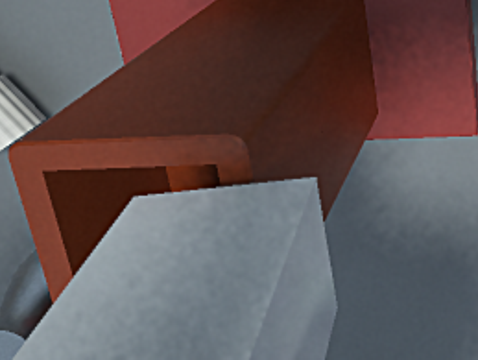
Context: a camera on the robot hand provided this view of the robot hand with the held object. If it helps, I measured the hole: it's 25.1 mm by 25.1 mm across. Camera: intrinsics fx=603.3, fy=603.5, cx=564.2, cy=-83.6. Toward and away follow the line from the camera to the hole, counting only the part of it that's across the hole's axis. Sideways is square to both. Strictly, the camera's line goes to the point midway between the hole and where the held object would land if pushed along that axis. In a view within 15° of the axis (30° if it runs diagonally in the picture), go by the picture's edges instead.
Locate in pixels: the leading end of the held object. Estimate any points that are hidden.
[242, 252]
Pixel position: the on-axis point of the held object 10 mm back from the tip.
[214, 314]
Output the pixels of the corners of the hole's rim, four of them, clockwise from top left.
[42, 170], [216, 164], [245, 303], [82, 310]
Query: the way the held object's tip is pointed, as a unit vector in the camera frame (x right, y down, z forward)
[-0.14, -0.28, 0.95]
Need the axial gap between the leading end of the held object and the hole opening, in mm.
2 mm
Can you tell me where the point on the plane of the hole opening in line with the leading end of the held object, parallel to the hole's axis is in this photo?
[249, 242]
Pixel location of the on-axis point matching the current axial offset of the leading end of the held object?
[138, 250]
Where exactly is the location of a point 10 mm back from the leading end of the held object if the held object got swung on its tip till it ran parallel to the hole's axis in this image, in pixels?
[204, 313]
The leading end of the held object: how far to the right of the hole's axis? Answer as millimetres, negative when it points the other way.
12
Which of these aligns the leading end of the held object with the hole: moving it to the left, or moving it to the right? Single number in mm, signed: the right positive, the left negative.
-12
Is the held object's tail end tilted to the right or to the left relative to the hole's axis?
right
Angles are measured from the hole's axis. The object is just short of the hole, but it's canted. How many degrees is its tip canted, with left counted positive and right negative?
+7°
